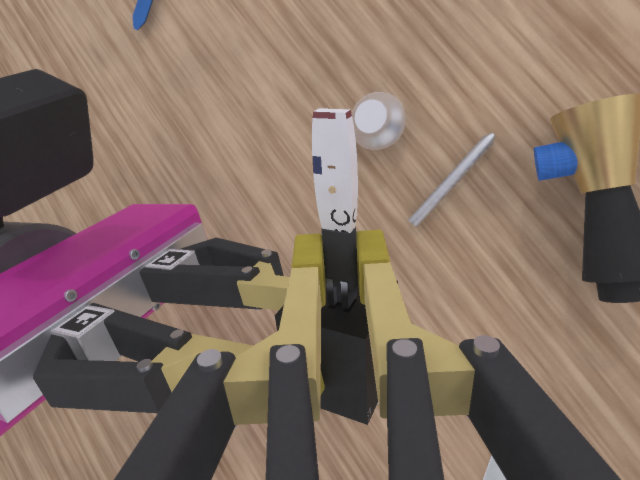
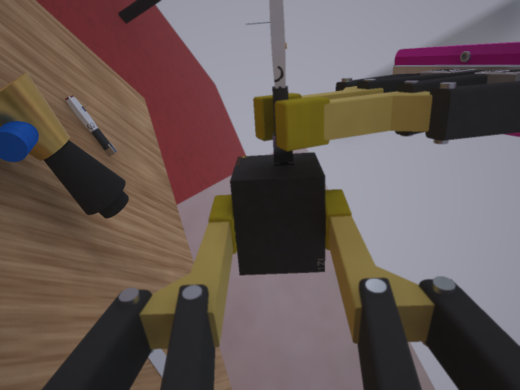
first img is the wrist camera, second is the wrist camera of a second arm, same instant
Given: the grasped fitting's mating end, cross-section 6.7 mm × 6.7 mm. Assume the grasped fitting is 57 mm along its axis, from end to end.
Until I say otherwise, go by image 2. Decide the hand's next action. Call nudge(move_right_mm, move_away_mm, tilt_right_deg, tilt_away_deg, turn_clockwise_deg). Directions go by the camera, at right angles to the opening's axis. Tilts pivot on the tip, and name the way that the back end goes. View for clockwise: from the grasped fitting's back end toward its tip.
nudge(0.1, 0.0, 0, 0, 0)
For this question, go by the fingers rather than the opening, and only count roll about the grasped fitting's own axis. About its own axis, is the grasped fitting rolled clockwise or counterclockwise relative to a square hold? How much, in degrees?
clockwise, 25 degrees
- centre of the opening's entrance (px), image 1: (342, 303)
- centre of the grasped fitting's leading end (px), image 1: (342, 300)
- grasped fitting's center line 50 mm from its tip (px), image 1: (333, 138)
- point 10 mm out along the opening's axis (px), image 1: (340, 276)
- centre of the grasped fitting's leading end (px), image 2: (283, 159)
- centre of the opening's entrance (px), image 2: (283, 162)
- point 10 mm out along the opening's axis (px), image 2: (282, 134)
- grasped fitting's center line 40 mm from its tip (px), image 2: (277, 36)
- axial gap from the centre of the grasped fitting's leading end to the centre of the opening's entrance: 1 mm
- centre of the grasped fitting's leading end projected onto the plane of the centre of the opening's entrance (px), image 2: (283, 162)
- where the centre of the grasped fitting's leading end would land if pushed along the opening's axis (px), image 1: (342, 303)
